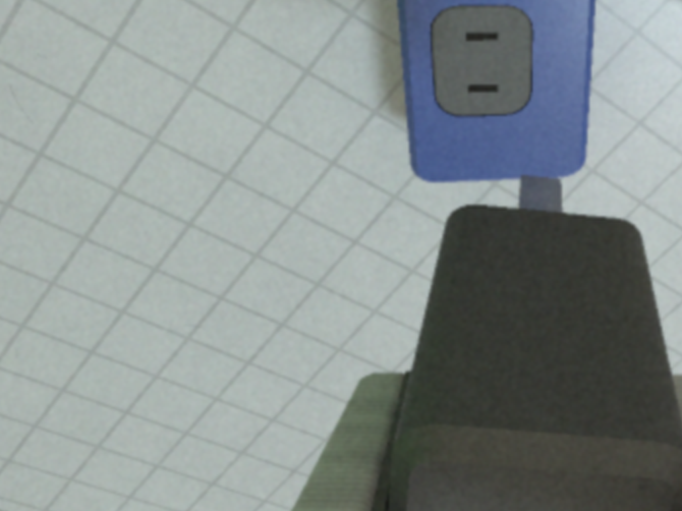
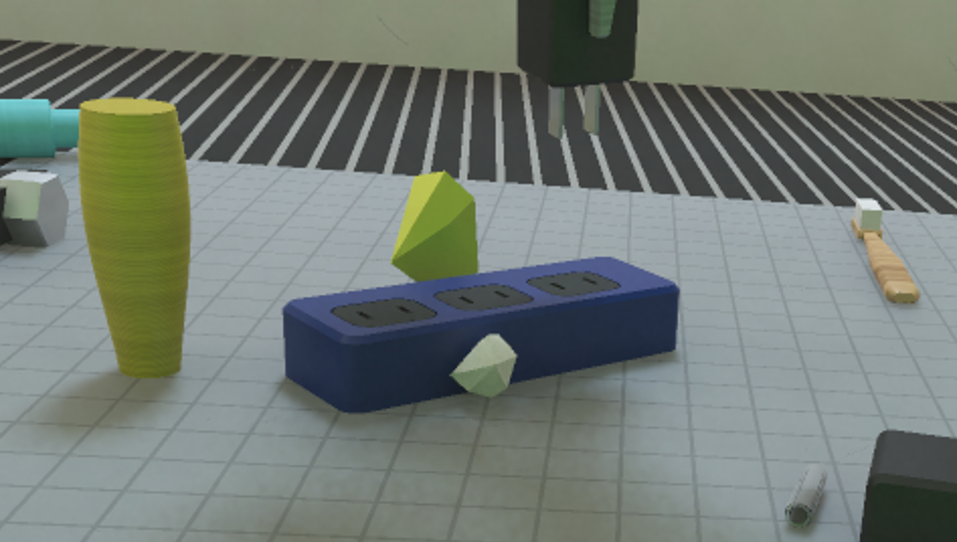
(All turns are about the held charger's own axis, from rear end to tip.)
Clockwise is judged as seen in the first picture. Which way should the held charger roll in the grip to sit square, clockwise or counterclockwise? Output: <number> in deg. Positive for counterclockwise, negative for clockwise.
6
